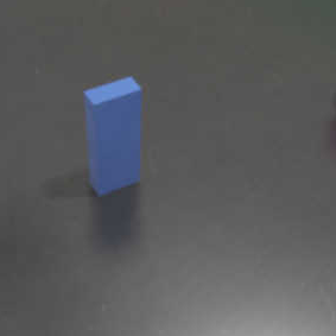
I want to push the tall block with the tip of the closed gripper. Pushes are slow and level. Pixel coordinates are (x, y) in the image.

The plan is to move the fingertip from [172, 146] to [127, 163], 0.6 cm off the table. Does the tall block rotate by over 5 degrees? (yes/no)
yes
